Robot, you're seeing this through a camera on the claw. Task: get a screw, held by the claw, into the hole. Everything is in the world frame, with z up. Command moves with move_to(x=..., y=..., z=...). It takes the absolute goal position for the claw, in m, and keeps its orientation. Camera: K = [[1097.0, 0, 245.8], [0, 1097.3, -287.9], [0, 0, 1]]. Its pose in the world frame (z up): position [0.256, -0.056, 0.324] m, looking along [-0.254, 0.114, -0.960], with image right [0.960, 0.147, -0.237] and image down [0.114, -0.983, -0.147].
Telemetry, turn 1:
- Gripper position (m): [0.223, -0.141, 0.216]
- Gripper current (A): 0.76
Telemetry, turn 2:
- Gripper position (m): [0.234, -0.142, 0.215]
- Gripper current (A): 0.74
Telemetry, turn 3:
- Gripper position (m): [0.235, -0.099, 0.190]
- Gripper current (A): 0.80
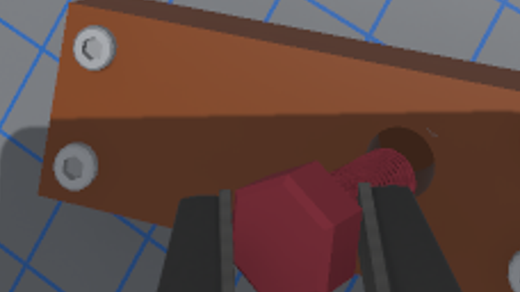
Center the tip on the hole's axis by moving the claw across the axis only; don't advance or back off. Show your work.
Now at [0.235, -0.099, 0.190]
Move by [0.001, 0.000, 0.000]
x: 0.235 + 0.001 = 0.236
y: -0.099 + 0.000 = -0.099
z: 0.190 + 0.000 = 0.190
Answer: move_to(x=0.236, y=-0.099, z=0.190)
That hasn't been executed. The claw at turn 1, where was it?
[0.223, -0.141, 0.216]
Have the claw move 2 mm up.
move_to(x=0.235, y=-0.099, z=0.192)
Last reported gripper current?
0.80 A
